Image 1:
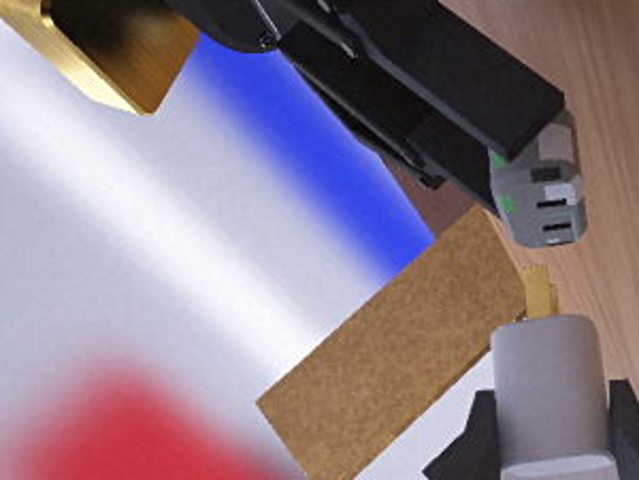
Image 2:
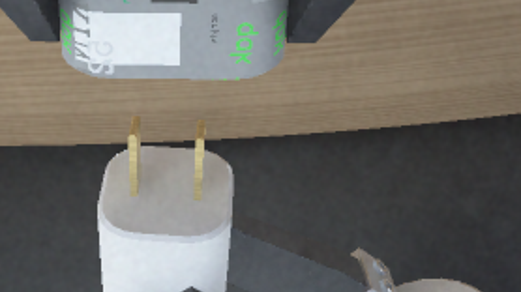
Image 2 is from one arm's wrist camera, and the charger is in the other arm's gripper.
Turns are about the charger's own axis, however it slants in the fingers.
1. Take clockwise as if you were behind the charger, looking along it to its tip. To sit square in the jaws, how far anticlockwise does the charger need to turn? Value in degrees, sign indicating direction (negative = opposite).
-10
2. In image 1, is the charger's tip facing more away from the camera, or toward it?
Away
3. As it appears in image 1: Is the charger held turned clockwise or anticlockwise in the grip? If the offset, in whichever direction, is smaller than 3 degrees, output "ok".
Anticlockwise
